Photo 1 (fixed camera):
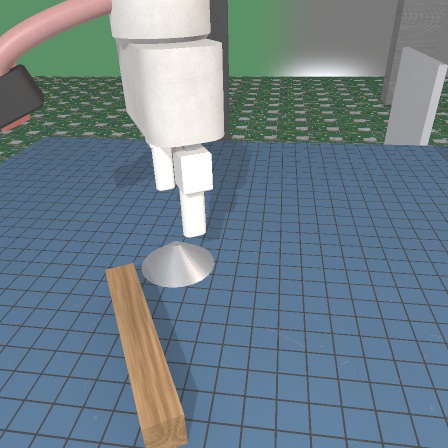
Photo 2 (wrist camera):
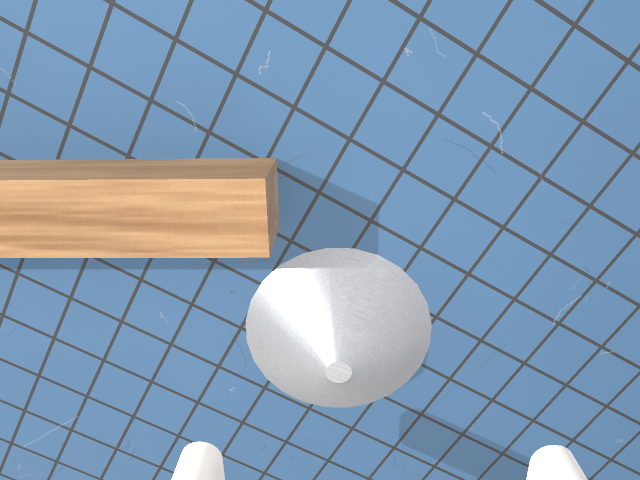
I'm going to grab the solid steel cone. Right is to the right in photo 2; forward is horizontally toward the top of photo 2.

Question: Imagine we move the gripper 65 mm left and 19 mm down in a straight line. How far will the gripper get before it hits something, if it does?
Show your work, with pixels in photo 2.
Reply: Path of the gripper's tip: (374, 467) to (146, 410)
Height above the table: 50 mm to 31 mm
Nothing is in the way.
Answer: All the way
